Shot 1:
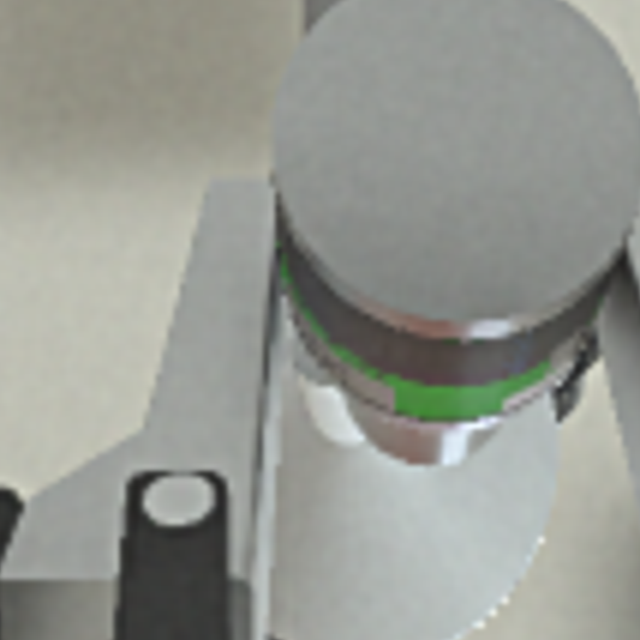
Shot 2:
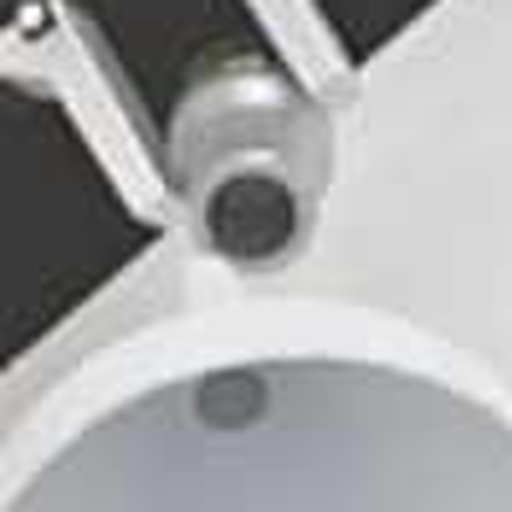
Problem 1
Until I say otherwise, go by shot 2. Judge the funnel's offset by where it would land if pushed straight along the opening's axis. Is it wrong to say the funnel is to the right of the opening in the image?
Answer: Yes
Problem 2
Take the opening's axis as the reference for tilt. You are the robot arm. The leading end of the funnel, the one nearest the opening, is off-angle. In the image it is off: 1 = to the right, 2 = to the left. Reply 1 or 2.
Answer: 2
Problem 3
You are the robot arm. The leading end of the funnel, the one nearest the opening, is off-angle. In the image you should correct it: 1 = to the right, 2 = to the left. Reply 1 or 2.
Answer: 1
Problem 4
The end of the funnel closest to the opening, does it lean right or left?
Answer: It leans left.
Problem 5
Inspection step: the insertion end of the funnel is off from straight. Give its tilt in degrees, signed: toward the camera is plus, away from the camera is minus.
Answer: 2.2°
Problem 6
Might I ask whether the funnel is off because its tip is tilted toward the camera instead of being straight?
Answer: Yes
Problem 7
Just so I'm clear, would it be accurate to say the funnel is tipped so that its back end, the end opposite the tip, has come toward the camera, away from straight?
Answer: No
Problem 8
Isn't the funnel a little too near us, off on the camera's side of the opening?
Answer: No
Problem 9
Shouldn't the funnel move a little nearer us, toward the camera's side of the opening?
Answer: Yes
